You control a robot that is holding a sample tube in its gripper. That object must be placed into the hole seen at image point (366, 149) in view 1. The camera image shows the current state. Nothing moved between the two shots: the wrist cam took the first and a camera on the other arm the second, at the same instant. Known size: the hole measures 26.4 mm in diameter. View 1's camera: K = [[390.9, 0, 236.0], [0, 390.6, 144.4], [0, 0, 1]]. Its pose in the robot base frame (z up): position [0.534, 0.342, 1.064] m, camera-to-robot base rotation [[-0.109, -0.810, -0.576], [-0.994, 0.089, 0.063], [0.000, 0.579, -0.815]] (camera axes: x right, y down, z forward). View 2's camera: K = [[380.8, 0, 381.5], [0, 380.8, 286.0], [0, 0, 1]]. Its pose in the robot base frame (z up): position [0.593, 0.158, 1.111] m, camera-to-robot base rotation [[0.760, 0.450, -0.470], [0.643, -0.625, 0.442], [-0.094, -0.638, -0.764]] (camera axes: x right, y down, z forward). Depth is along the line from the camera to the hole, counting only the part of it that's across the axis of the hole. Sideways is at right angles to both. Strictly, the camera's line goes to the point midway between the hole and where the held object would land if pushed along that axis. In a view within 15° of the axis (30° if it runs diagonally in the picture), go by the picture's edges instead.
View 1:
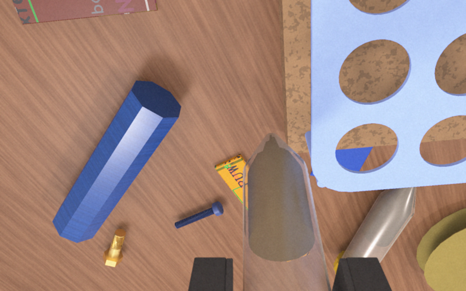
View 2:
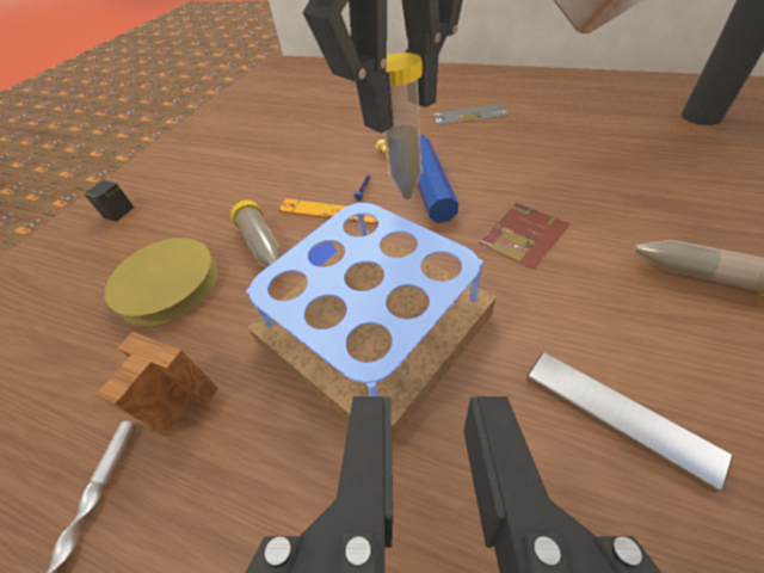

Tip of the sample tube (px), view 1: [271, 138]
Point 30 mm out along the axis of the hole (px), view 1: [389, 198]
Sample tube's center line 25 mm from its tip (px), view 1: [275, 181]
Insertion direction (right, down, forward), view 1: [0.00, -0.58, 0.82]
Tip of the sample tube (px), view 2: [407, 198]
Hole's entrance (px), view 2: [360, 224]
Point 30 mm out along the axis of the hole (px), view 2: [354, 190]
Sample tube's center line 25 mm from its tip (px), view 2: [404, 168]
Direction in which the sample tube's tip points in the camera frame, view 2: [0.12, 0.67, 0.73]
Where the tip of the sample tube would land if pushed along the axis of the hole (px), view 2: [407, 201]
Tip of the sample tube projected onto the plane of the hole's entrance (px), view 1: [270, 134]
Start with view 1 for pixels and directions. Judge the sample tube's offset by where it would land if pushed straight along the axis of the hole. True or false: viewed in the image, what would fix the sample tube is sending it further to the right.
True
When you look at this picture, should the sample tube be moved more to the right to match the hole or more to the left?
right
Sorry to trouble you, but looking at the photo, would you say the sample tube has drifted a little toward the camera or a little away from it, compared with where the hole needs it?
toward
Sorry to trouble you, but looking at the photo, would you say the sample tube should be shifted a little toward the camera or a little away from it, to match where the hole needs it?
away
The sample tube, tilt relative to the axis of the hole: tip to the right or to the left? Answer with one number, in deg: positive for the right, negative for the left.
2
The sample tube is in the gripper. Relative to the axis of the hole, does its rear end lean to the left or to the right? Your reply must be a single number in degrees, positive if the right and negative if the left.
-2
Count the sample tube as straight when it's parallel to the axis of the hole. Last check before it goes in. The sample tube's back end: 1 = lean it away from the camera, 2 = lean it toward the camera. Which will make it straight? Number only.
2
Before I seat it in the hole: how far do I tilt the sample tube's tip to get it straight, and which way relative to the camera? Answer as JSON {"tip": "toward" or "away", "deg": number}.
{"tip": "away", "deg": 3}
